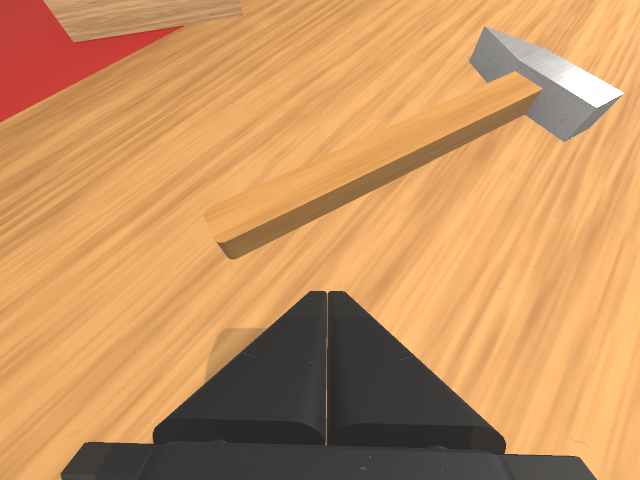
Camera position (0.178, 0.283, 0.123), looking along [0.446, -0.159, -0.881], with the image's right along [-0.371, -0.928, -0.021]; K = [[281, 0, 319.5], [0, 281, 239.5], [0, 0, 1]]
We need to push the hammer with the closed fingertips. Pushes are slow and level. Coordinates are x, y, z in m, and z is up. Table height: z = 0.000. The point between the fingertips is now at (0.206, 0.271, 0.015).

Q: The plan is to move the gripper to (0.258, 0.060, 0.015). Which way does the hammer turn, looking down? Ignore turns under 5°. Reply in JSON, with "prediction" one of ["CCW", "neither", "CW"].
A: {"prediction": "CCW"}

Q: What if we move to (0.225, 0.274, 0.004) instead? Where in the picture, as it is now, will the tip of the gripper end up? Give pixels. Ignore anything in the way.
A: (305, 272)
